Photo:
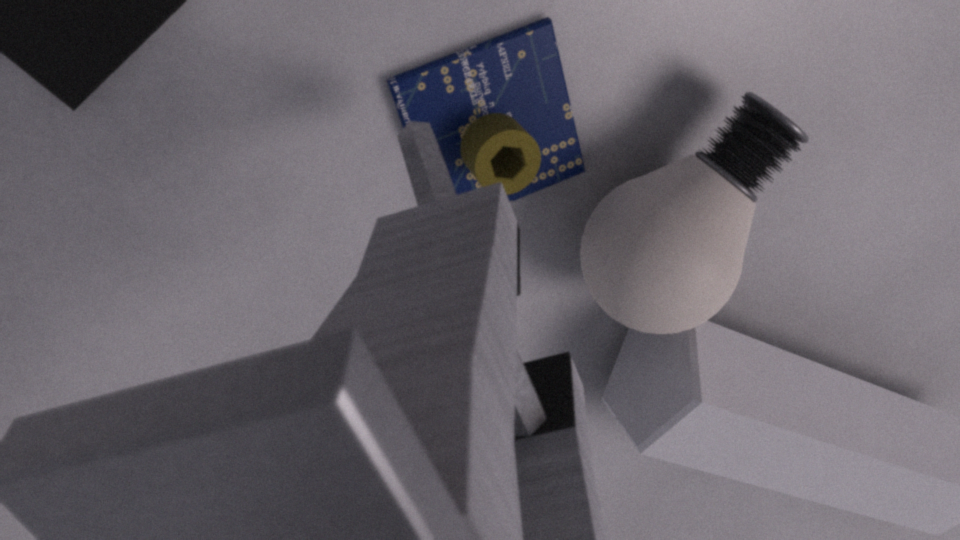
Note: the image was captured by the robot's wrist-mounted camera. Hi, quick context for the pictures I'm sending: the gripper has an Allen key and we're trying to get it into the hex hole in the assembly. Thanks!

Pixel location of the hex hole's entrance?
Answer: (508, 163)
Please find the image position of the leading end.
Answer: (416, 136)
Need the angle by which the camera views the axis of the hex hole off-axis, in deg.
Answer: 30.8 deg
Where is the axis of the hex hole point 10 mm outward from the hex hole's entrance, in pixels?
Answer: (526, 183)
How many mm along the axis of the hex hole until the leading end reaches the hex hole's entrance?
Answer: 6.0 mm
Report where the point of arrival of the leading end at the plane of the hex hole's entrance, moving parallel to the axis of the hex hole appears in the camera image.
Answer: (408, 125)
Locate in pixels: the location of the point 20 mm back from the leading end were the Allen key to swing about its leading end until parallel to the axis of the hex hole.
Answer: (447, 181)
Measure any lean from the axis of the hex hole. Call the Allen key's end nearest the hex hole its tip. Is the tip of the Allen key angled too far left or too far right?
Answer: Too far right
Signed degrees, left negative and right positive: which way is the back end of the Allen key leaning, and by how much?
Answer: -6.8°
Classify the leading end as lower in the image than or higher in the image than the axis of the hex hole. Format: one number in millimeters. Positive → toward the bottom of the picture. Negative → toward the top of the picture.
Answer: -10.5
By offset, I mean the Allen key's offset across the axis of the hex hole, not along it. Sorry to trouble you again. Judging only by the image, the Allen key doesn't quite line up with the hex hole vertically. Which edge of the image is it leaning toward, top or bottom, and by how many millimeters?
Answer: Top, 10.5 mm
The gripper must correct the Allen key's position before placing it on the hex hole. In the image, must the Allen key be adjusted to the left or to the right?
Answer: To the right
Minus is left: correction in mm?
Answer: 19.9 mm
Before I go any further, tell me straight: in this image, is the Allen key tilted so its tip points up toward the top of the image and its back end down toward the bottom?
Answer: Yes
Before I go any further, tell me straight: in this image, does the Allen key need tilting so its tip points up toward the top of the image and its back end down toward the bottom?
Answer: No
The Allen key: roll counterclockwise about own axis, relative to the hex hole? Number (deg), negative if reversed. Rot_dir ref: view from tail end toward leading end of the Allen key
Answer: 5.2
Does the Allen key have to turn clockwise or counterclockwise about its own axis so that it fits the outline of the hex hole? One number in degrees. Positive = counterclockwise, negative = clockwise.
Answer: -5.2
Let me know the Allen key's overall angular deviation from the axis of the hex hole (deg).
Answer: 7.5 deg
